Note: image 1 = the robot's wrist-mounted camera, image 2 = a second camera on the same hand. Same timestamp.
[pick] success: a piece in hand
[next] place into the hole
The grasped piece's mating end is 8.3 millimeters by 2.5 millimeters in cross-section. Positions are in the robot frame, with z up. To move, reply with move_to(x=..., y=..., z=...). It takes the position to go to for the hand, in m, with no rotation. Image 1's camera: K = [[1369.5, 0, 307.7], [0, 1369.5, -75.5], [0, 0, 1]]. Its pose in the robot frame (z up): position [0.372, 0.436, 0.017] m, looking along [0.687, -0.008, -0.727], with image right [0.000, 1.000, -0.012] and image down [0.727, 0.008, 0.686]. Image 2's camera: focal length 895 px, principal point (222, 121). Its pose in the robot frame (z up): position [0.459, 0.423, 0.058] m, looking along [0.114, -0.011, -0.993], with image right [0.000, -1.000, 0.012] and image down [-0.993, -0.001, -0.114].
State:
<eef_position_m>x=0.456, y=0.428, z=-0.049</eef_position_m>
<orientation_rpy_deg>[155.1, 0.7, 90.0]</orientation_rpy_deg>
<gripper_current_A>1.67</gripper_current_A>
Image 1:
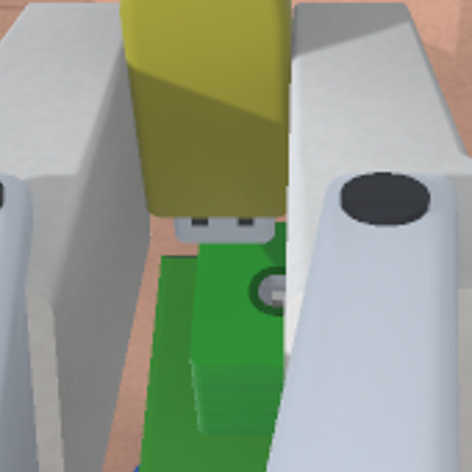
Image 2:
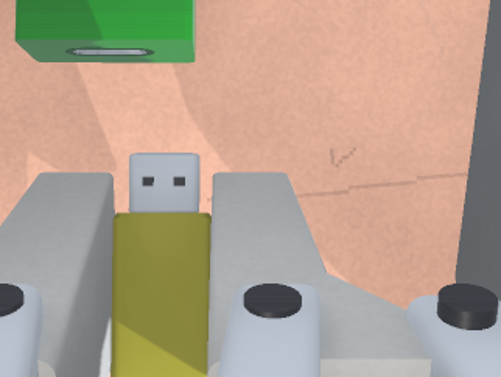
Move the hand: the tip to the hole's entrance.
move_to(x=0.469, y=0.435, z=-0.051)

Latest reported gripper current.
1.67 A
